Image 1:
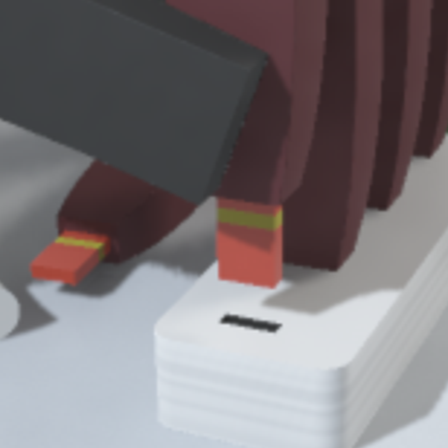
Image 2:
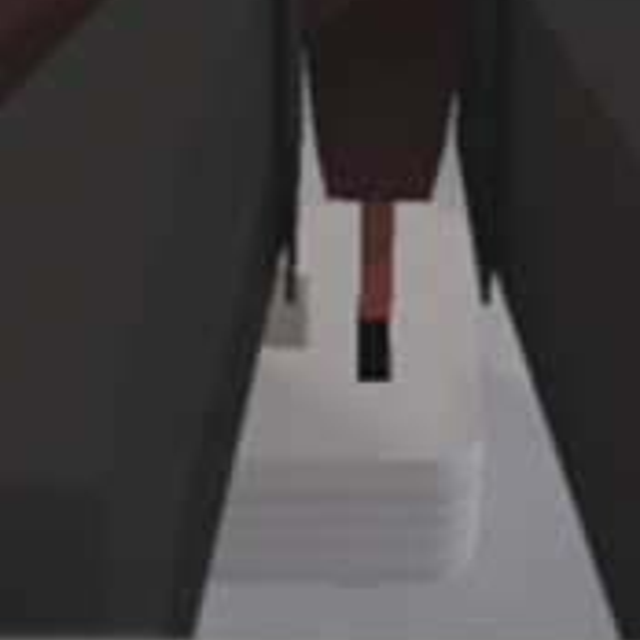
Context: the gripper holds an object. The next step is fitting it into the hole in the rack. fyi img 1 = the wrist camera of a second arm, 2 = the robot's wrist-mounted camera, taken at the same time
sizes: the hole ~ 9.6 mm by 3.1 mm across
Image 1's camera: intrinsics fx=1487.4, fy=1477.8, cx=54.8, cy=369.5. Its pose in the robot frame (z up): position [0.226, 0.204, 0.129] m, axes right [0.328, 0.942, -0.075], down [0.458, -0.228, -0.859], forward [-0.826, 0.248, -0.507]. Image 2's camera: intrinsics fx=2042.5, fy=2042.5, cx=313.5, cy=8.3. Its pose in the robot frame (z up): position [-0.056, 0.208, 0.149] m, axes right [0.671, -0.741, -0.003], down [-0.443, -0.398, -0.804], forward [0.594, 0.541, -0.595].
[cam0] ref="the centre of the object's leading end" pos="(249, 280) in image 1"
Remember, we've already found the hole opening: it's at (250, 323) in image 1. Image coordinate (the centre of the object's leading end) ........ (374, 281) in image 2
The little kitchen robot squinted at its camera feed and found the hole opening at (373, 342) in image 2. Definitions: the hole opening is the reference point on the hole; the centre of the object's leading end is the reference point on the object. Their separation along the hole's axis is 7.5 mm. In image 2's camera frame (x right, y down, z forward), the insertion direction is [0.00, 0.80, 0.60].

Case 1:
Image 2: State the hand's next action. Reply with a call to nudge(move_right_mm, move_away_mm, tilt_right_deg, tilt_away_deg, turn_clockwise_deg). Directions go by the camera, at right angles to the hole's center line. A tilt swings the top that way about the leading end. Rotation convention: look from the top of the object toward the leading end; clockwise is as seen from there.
nudge(0.0, 0.0, 0, 0, 0)
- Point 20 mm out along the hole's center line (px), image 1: (249, 205)
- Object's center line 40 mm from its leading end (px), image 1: (247, 24)
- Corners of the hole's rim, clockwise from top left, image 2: (356, 304), (389, 304), (391, 382), (356, 382)
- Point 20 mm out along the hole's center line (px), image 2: (377, 173)
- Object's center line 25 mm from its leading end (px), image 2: (379, 55)
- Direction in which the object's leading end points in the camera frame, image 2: [0.00, 0.80, 0.60]
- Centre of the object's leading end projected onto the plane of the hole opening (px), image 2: (373, 342)
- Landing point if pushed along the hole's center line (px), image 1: (250, 323)
